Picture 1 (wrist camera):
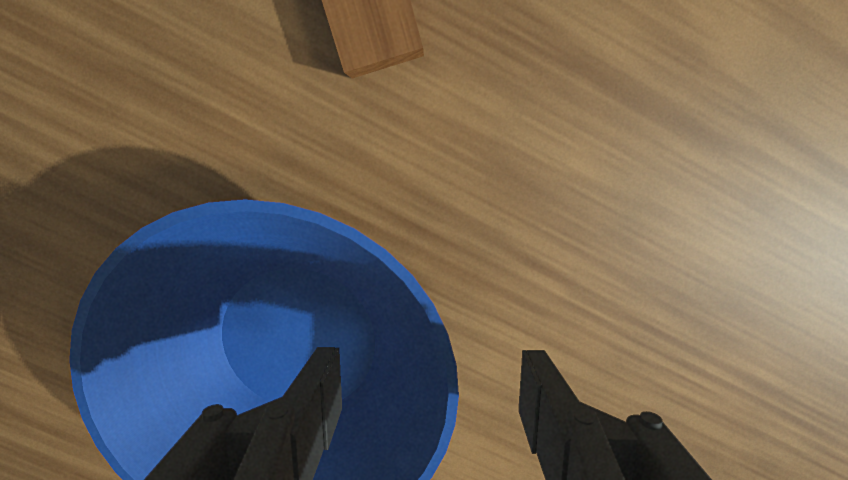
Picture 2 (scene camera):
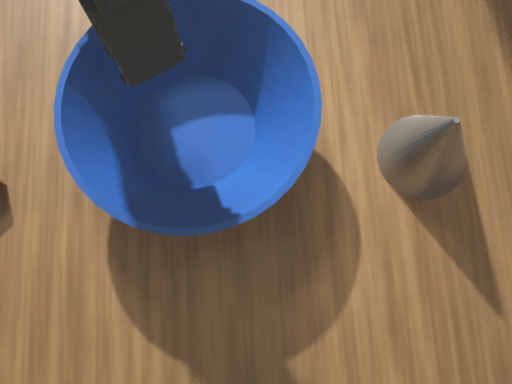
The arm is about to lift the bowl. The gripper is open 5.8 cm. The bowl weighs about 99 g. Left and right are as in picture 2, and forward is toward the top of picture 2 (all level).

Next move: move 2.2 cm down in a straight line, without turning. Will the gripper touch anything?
No.
